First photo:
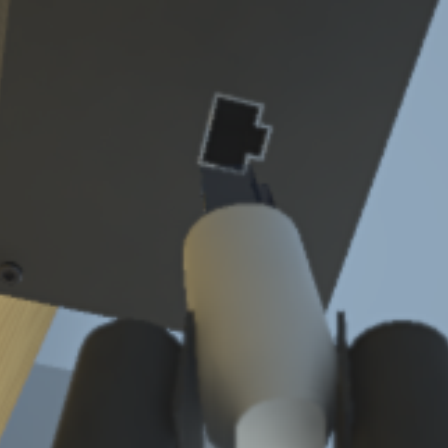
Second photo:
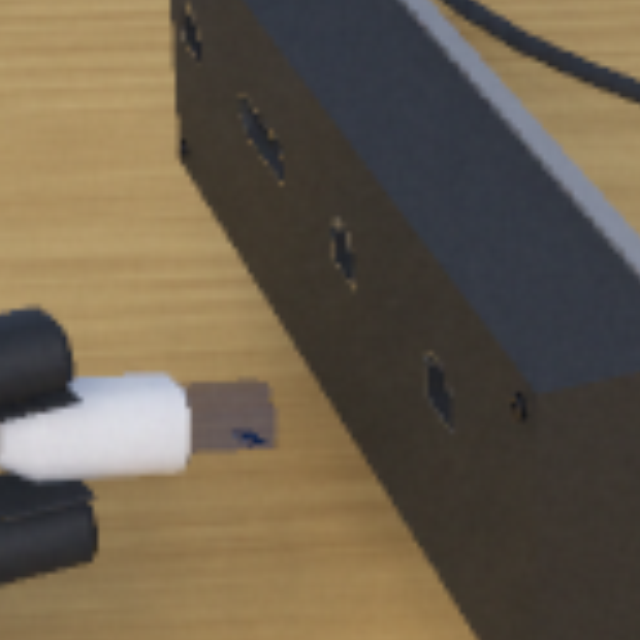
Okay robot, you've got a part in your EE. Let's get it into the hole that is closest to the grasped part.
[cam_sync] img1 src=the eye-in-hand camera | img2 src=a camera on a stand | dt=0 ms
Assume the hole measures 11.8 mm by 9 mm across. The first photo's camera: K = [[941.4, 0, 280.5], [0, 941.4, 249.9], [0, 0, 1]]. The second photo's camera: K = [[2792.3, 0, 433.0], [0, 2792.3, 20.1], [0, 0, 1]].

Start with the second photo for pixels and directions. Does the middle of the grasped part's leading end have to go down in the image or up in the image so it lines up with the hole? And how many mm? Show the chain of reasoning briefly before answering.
Tip at (264, 417), hole at (437, 393)
Gap along the axis ≈ 28.1 mm
Pushed straight in, it lands at (430, 381)
Its miss has a component of 12.9 px up in the image
Scale that way ≈ 6.24 px/mm
Offset = 12.9 / 6.24 = 2.1 mm
=> Down, 2.1 mm
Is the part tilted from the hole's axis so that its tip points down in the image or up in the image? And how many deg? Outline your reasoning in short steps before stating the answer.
Tip at (264, 417)
30 mm back along its center line: (81, 428)
If it were straight, that would be at (80, 456)
The difference has a component of 27.1 px up in the image
At about 6.49 px/mm, that's 27.1 / 6.49 = 4.2 mm
Its rear end leans asin(4.2 / 30) = 8° that way, so its tip points down in the image
=> Down, 8°
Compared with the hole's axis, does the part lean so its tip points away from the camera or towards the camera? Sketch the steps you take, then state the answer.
If it were straight, the part would be seen about 77° from end-on
It's seen about 71° from end-on
Its rear end leans 77 - 71 = 6° towards the camera, so its tip points away from the camera
=> Away
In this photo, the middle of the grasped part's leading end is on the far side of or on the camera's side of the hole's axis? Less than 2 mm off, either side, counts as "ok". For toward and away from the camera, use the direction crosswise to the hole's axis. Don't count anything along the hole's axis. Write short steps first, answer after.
The second photo: tip at (264, 417), hole at (437, 393)
The first photo: tip at (227, 202), hole at (230, 134)
Let g be the gap along the axis, d the offset away from the second photo's camera, and s the offset downward in the second photo
s ≈ -2.1 mm
In the second photo it looks 27.7 mm out along the axis: 0.96 g + 0.29 d = 27.7
In the first photo it looks 9.0 mm out along the axis: 0.43 g - 0.8 d + 0.41 s = 9.0
Solving: g = 28.0 mm, d = 2.7 mm
=> Far side
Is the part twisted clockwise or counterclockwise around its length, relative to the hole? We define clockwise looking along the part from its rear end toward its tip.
Counterclockwise
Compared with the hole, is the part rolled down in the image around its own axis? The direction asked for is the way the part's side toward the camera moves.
No
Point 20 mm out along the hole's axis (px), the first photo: (223, 195)
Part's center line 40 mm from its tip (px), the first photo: (274, 412)
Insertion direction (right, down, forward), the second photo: [0.94, -0.16, 0.31]
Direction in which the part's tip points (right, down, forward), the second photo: [0.92, 0.00, 0.38]
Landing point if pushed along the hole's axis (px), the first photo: (236, 115)
